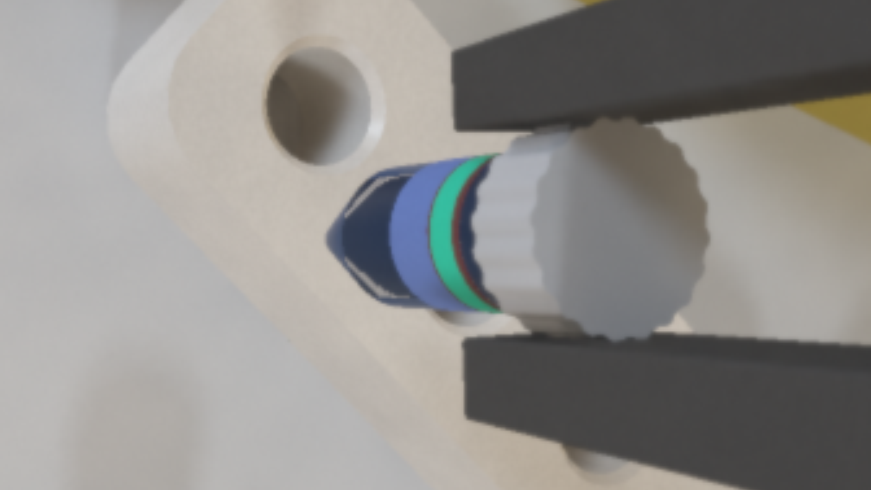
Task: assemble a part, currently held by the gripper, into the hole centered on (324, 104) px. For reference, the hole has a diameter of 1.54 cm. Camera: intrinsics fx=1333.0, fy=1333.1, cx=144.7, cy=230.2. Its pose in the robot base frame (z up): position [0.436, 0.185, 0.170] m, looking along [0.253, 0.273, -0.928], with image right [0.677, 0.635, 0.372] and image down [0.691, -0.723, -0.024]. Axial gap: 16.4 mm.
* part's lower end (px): (339, 239)
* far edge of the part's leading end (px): (353, 237)
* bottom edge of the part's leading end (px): (341, 255)
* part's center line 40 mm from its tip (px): (575, 230)
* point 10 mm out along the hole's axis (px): (366, 95)
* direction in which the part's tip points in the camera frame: [-0.37, 0.02, 0.93]
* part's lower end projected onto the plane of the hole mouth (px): (272, 241)
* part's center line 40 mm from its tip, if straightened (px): (575, 230)
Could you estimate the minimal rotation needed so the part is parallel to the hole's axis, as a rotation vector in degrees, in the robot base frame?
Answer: [0, 0, 0]
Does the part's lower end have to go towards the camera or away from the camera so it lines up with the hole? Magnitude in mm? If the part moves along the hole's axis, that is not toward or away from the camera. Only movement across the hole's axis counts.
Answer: away, 9.9 mm
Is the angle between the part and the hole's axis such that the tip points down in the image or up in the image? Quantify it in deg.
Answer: 0°
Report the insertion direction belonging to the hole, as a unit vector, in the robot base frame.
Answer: [0.00, 0.00, -1.00]
